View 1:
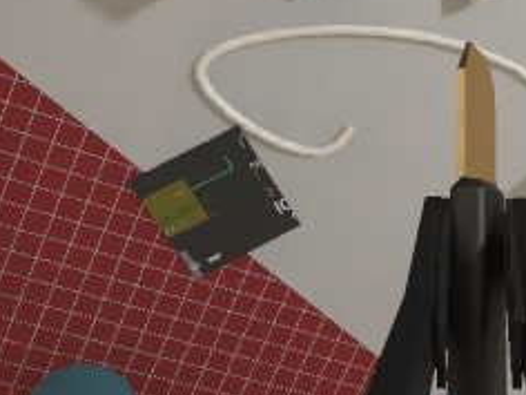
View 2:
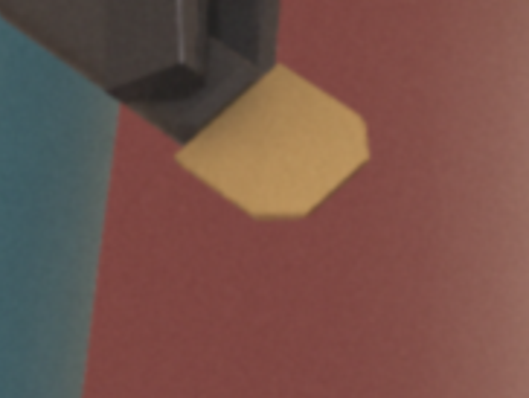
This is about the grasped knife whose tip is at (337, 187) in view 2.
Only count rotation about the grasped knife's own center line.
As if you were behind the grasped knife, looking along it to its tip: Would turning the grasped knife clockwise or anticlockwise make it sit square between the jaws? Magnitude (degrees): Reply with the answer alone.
clockwise, 19°
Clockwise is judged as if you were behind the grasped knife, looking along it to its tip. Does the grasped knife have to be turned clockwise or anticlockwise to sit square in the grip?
clockwise
